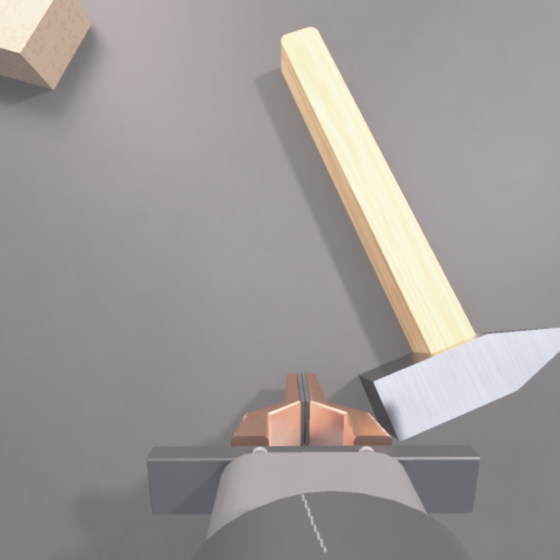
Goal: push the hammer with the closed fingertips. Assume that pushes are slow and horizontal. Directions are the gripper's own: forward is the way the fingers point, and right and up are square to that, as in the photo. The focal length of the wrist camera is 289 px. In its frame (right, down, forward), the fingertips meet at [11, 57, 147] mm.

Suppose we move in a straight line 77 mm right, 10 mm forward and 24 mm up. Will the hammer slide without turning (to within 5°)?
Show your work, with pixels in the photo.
The push goes from [301, 393] to [447, 340].
In the photo, it goes mostly right.
The center of mass is at [440, 346].
The push's line passes through the center of mass.
Pushing right, through the center of mass, slides it with almost no turn.
Answer: Yes

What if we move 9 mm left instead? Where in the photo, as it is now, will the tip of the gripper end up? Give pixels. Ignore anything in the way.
[284, 393]

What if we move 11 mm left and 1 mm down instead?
[279, 394]

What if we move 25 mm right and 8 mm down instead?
[350, 406]
